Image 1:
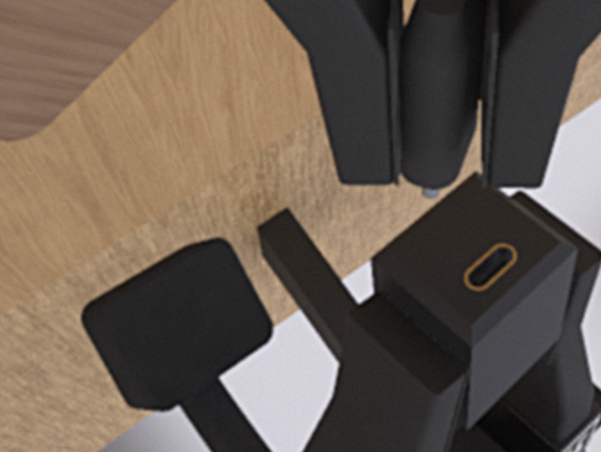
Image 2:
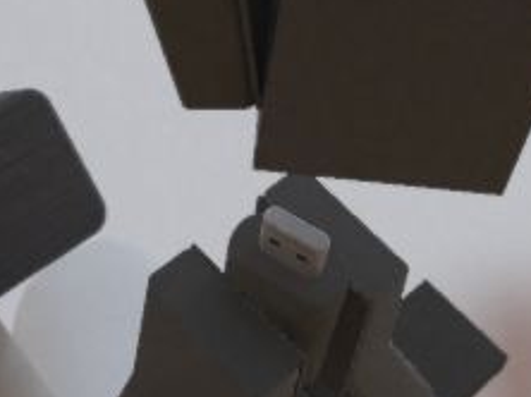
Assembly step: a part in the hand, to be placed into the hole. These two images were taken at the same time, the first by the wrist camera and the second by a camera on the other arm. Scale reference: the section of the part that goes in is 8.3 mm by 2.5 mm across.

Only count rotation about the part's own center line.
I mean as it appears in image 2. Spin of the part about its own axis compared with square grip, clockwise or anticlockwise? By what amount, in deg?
17 deg anticlockwise
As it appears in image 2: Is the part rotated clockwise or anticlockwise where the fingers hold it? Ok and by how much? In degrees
17 deg anticlockwise
